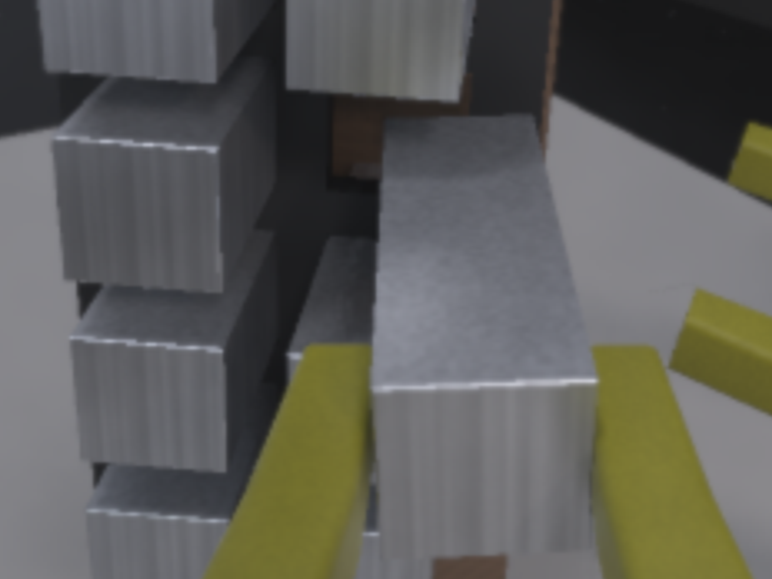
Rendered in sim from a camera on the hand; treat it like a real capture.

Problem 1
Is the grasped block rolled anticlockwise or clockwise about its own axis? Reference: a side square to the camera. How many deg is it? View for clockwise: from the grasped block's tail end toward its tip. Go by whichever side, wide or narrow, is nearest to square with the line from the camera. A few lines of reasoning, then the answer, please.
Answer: Across its tip, its midline runs from (388, 184) to (531, 179)
Square to the camera, that would run from (388, 188) to (531, 175)
So it's rolled about 4° clockwise
Answer: 4° clockwise
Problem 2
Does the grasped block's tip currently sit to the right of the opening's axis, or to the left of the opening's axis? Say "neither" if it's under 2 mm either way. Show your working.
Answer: Tip at (460, 181), opening at (397, 133)
Gap along the axis ≈ 11.2 mm
Pushed straight in, it lands at (464, 150)
Its miss has a component of 69.2 px to the right
Scale that way ≈ 6.45 px/mm
Offset = 69.2 / 6.45 = 10.7 mm
Answer: right
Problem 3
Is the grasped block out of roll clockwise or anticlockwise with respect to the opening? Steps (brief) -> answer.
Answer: Across its tip, its midline runs from (388, 184) to (531, 179)
Matched to the opening, that would run from (388, 179) to (531, 184)
So it's rolled about 4° anticlockwise
Answer: anticlockwise
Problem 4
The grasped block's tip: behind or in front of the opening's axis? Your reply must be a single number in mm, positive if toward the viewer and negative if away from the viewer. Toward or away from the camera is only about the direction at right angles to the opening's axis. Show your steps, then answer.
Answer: Tip at (460, 181), opening at (397, 133)
Gap along the axis ≈ 11.2 mm
Pushed straight in, it lands at (464, 150)
Its miss has a component of 2.5 px away from the viewer
Scale that way ≈ 5.86 px/mm
Offset = 2.5 / 5.86 = 0.4 mm
Answer: -0.4
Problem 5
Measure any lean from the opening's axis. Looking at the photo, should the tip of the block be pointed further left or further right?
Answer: It should be pointed further right.
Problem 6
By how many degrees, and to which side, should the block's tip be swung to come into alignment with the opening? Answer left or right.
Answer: 6 degrees, right
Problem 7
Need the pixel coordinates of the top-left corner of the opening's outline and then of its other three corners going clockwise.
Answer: (328, 62), (471, 73), (463, 201), (326, 191)
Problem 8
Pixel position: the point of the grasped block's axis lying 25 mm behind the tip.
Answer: (467, 272)
